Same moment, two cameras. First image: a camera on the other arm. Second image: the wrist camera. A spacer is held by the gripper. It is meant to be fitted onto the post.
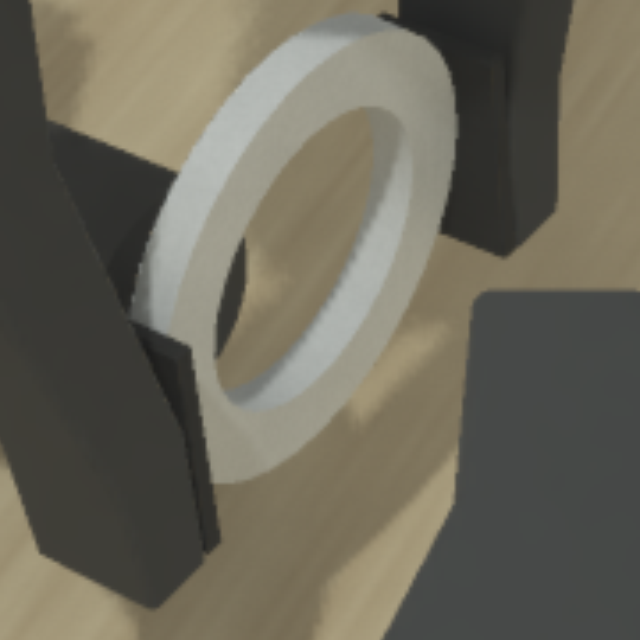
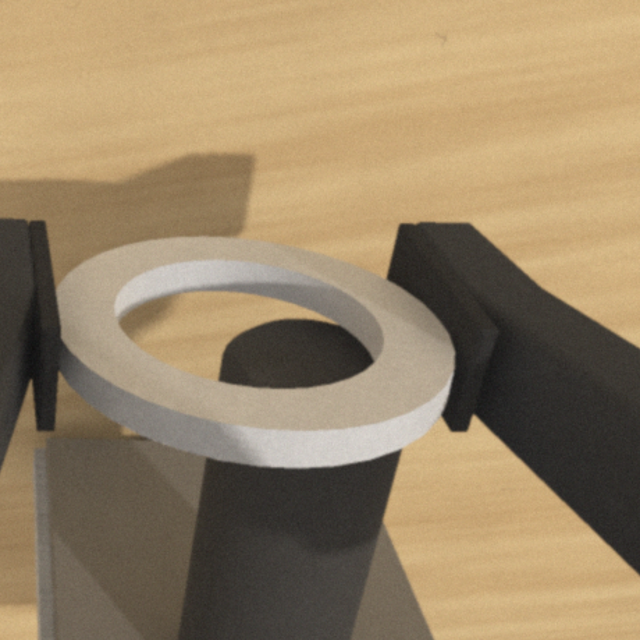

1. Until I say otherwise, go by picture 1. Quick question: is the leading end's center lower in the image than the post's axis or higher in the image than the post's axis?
higher
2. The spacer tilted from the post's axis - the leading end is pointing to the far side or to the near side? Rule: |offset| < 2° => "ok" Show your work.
Leading end at (276, 240)
10 mm back along its center line: (355, 279)
If it were straight, that would be at (355, 273)
The difference has a component of 3.4 px to the far side
At about 4.87 px/mm, that's 3.4 / 4.87 = 0.7 mm
Its tail end leans asin(0.7 / 10) = 4° that way, so its leading end points to the near side
So: near side
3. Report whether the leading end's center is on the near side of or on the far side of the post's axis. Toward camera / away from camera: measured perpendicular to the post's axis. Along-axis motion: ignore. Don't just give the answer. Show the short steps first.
Picture 1: leading end at (276, 240), post at (182, 309)
Picture 2: leading end at (241, 350), post at (318, 363)
Let g be the gap along the axis, d the offset away from picture 1's camera, and s the offset downward in picture 1
s ≈ -10.2 mm
In picture 1 it looks 6.0 mm out along the axis: 0.85 g + 0.53 d + 0.01 s = 6.0
In picture 2 it looks -9.7 mm across the axis (right is positive): -0.9 d + 0.44 s = -9.7
Solving: g = 3.6 mm, d = 5.8 mm
So: far side
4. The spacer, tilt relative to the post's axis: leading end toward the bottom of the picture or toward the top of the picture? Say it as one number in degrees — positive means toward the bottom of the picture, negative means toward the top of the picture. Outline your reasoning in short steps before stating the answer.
Leading end at (276, 240)
10 mm back along its center line: (355, 279)
If it were straight, that would be at (355, 273)
The difference has a component of 5.6 px toward the bottom of the picture
At about 9.91 px/mm, that's 5.6 / 9.91 = 0.6 mm
Its tail end leans asin(0.6 / 10) = 3° that way, so its leading end points toward the top of the picture
So: -3
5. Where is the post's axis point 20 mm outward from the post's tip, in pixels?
(340, 379)
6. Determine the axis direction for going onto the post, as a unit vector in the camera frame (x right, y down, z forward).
[-0.79, -0.33, 0.51]
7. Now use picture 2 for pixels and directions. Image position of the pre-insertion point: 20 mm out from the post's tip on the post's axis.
(346, 234)
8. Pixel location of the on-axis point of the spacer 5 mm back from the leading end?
(245, 317)
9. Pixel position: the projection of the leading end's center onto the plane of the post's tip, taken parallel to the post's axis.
(237, 372)
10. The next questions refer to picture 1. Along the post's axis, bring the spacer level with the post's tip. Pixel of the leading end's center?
(249, 229)
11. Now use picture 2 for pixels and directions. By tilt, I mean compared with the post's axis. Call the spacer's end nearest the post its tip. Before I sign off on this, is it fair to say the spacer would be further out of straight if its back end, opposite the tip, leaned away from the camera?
Yes
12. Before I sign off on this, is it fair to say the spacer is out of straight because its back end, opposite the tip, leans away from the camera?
Yes
